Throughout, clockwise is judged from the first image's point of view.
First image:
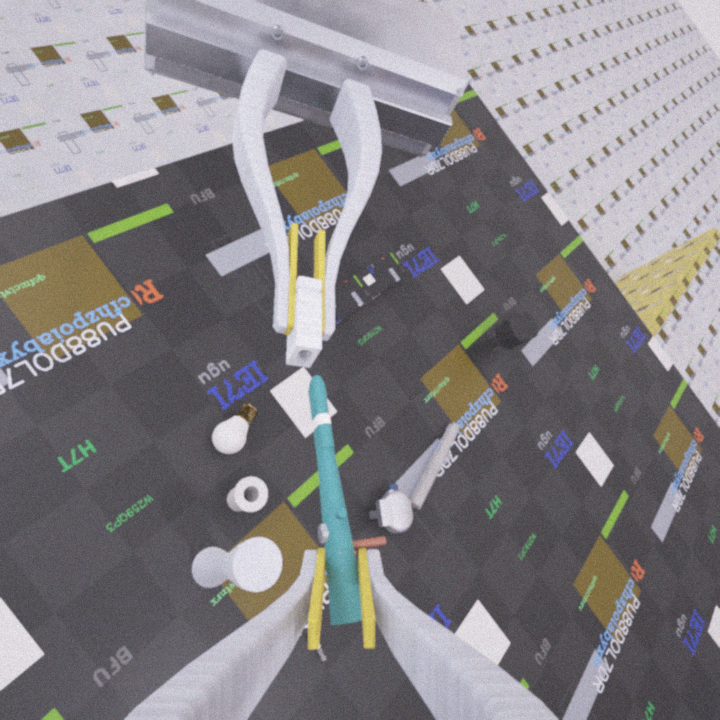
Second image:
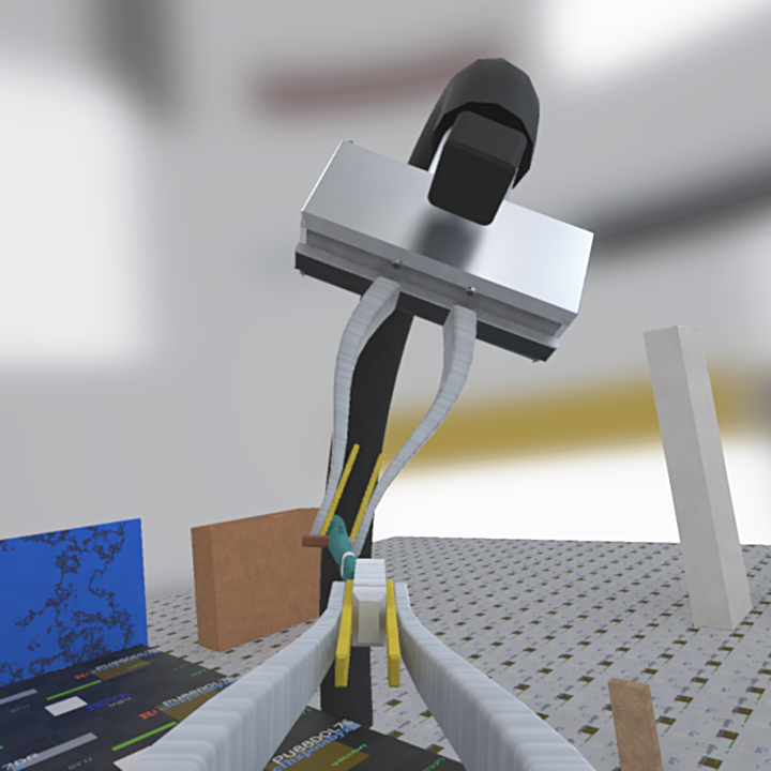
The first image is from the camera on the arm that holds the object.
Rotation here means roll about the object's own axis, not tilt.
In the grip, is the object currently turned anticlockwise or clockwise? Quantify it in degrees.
clockwise, 17 deg
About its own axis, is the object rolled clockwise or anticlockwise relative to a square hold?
clockwise
